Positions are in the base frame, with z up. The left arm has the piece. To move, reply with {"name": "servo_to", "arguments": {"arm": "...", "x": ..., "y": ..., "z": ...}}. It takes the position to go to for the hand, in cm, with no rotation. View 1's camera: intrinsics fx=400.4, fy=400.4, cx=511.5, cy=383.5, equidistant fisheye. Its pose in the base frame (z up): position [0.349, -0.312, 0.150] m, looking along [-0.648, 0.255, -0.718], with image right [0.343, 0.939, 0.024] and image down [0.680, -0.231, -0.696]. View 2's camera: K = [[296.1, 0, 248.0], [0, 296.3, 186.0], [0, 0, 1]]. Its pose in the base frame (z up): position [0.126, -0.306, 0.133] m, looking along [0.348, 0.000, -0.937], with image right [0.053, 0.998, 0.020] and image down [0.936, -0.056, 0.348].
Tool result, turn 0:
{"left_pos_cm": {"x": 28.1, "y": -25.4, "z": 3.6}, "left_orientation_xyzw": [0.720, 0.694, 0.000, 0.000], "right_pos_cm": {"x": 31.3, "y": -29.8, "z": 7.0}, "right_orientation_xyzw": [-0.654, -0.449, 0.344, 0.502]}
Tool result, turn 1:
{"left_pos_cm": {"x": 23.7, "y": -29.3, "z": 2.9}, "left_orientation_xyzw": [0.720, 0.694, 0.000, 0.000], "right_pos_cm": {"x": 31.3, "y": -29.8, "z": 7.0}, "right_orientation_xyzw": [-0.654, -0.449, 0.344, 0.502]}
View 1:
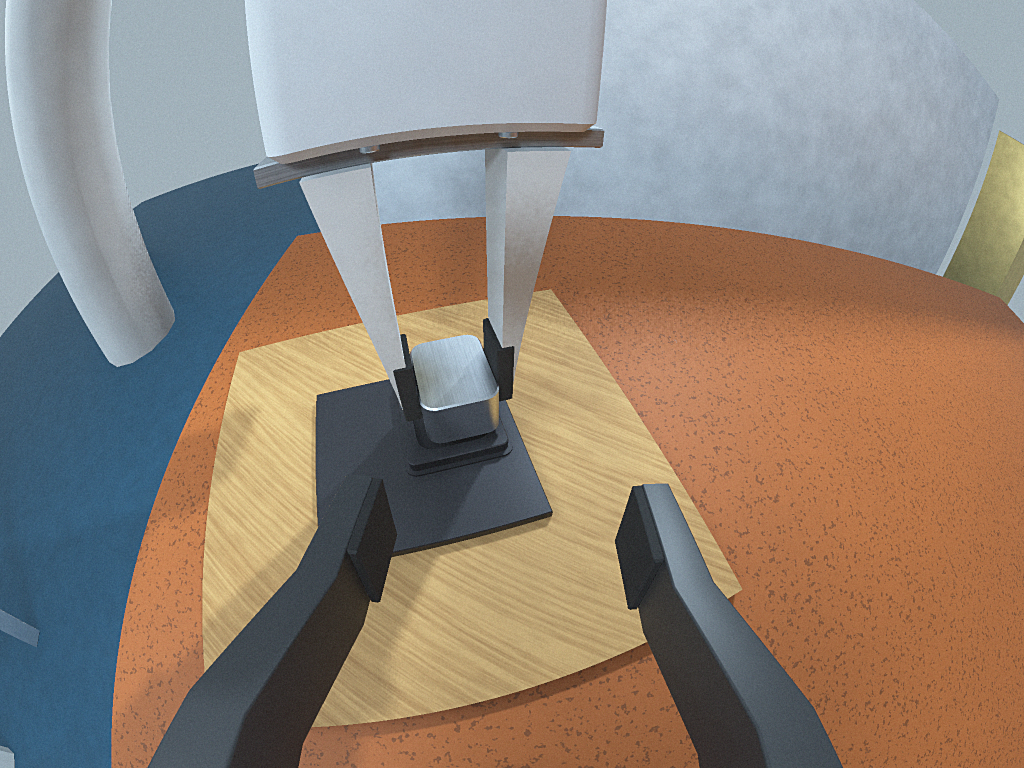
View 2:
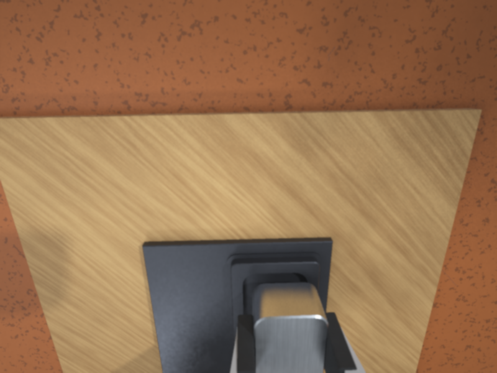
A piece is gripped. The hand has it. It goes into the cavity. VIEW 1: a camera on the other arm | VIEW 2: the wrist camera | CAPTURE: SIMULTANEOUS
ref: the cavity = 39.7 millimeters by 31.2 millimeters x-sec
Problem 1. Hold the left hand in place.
{"name": "servo_to", "arguments": {"arm": "left", "x": 23.7, "y": -29.3, "z": 2.9}}
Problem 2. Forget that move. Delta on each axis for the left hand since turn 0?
{"x": -4.4, "y": -3.9, "z": -0.7}
